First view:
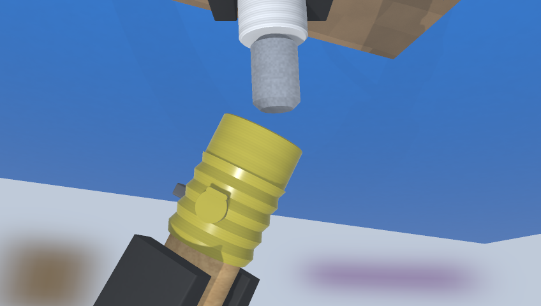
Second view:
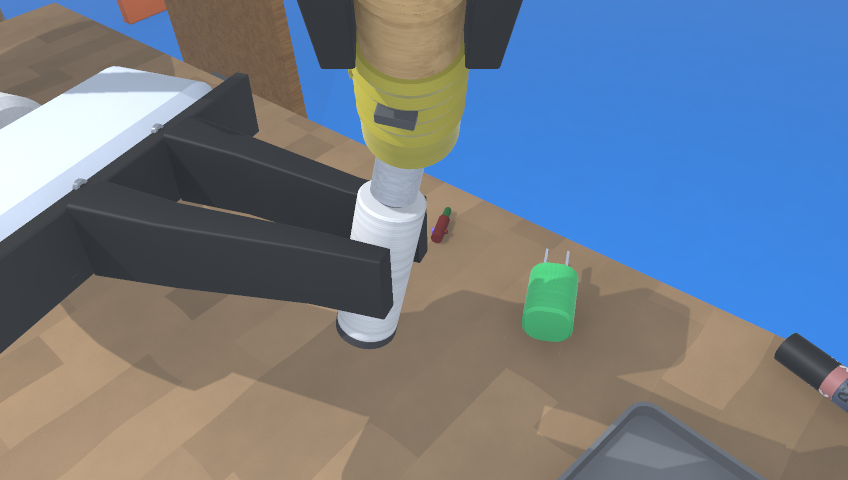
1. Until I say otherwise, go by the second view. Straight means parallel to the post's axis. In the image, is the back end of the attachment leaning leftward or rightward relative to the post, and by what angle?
Leftward, 6°
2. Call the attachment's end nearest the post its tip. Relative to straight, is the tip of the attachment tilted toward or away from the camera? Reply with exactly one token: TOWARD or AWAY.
AWAY
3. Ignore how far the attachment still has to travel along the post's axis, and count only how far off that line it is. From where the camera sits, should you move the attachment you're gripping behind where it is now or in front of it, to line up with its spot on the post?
Behind
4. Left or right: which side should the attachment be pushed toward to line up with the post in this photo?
left
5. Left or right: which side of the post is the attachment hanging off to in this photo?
right
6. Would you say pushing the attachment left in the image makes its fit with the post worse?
No
